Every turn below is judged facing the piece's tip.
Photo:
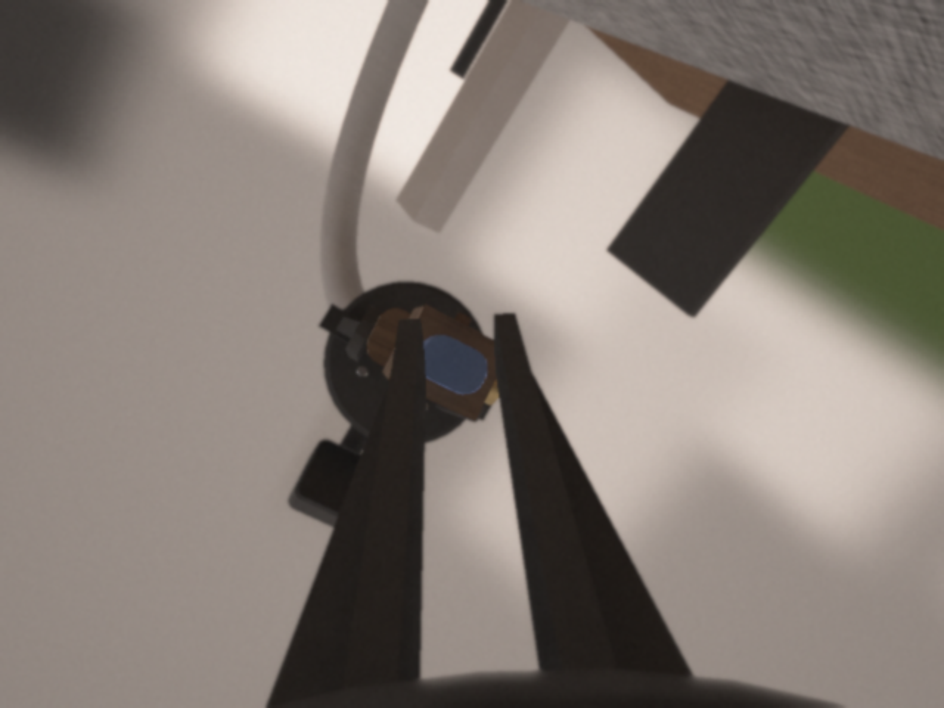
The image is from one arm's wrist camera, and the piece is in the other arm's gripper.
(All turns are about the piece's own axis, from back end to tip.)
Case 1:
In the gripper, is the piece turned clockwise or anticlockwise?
anticlockwise
